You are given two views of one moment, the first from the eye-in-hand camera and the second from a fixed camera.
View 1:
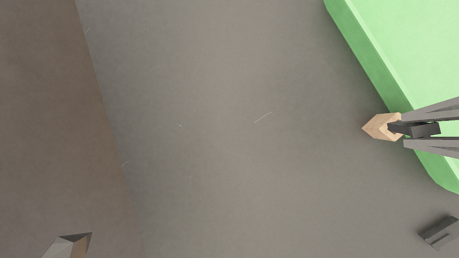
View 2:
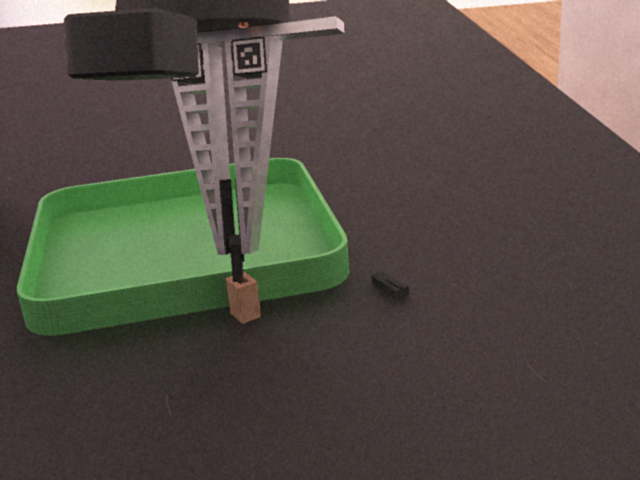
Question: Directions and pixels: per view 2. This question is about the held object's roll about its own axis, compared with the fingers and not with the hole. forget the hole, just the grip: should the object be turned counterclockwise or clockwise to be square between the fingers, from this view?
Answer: clockwise
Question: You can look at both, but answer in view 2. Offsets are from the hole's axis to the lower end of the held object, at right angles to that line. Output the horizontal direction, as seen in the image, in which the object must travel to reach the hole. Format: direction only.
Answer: right
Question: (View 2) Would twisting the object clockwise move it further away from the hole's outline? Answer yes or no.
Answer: Yes
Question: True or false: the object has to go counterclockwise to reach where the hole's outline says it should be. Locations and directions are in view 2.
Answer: True.
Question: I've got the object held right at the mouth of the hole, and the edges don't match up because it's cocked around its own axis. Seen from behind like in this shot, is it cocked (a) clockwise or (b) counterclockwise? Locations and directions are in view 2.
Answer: a
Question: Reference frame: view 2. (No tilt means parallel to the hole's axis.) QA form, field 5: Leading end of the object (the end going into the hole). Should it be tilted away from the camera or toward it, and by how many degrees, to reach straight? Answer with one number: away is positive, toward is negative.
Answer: -7°
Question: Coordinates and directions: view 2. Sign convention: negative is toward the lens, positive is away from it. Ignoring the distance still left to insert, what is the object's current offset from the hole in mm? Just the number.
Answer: -0.8
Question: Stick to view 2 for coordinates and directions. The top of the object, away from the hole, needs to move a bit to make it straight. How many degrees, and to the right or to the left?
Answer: 2° to the left
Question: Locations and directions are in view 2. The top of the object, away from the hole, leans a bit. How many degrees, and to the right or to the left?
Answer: 2° to the right
